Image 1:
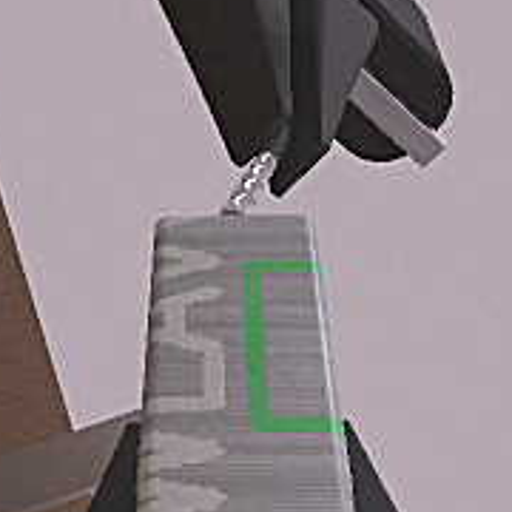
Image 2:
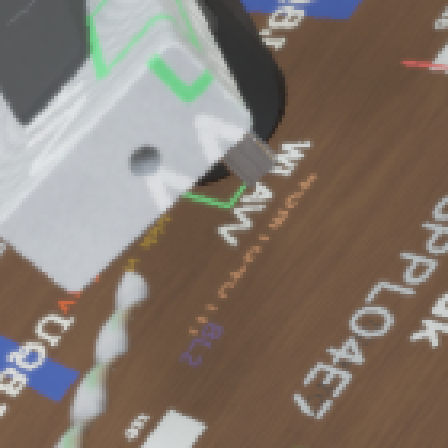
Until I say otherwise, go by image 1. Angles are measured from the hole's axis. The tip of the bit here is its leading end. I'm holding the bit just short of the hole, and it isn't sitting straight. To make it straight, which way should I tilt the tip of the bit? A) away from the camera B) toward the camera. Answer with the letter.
A
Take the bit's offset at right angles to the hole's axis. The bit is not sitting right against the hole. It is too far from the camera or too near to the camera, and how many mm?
Too far from the camera, by 4.7 mm.
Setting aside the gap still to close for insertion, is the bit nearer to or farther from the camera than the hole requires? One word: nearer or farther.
farther
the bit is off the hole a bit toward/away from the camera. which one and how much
away, 4.7 mm
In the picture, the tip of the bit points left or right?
left
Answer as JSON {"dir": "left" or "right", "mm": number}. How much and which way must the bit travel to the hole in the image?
{"dir": "left", "mm": 1.0}
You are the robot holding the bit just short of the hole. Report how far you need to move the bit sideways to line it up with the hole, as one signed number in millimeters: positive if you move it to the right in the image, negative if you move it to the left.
-1.0 mm
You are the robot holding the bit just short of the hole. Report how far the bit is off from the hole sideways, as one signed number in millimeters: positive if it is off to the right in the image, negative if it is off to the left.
+1.0 mm
